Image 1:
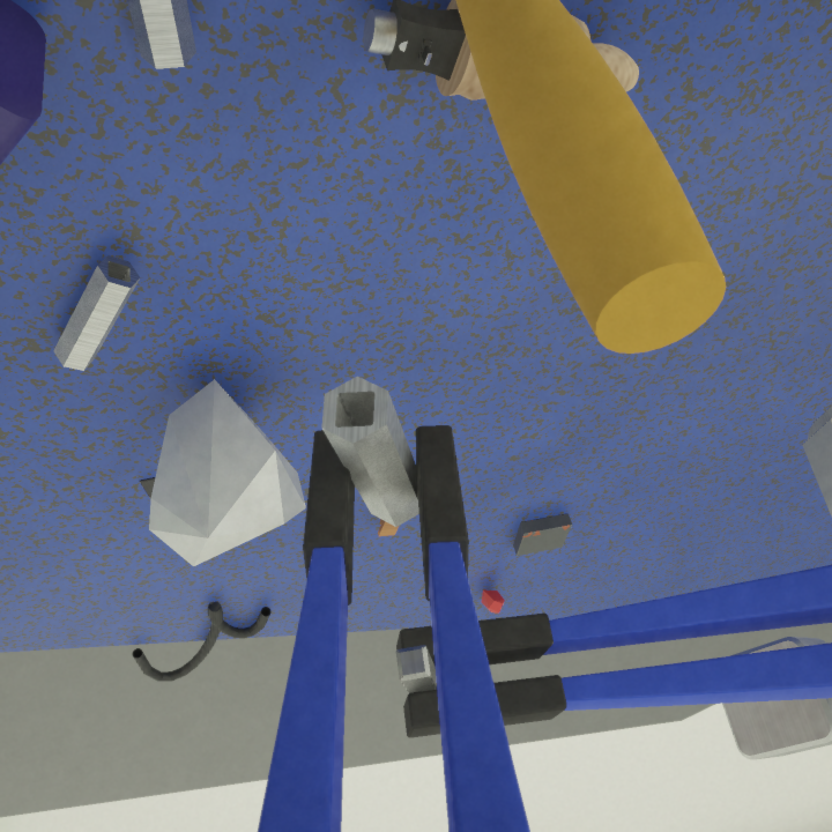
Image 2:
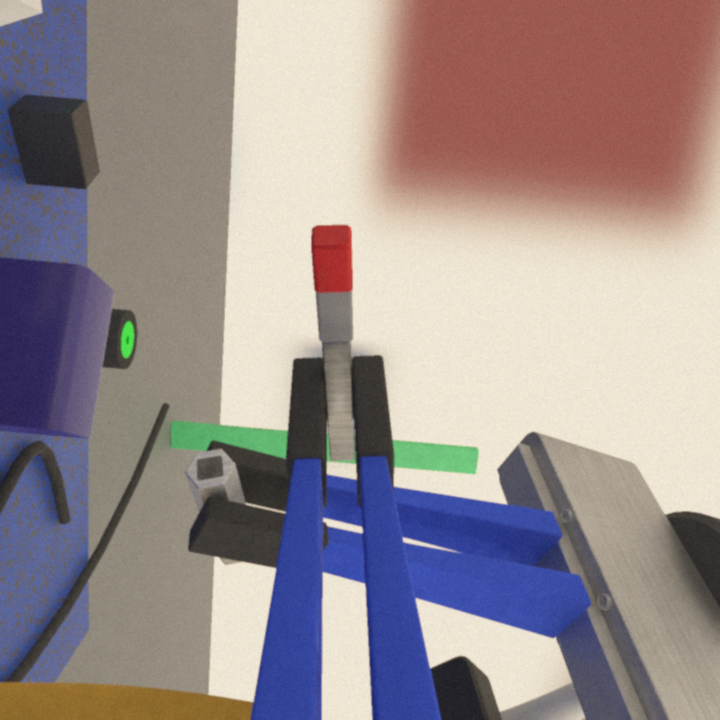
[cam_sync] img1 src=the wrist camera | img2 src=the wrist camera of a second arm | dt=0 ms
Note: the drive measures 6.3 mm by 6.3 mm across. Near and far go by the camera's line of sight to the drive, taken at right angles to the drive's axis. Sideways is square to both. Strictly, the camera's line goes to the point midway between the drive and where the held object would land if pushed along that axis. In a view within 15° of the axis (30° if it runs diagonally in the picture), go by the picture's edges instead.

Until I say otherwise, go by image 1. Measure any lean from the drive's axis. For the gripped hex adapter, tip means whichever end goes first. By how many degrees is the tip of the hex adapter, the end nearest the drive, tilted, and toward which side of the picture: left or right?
3° to the right
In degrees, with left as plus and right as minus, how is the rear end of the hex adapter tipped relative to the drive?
+3°
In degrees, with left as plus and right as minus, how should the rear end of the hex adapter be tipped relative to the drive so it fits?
-3°
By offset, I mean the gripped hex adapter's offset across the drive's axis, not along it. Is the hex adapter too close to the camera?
No.
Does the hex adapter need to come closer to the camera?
Yes.
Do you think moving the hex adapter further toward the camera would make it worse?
No
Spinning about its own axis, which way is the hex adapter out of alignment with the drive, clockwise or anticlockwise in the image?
It's out clockwise.
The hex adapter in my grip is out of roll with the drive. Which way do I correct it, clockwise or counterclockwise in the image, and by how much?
Counterclockwise, by 10°.
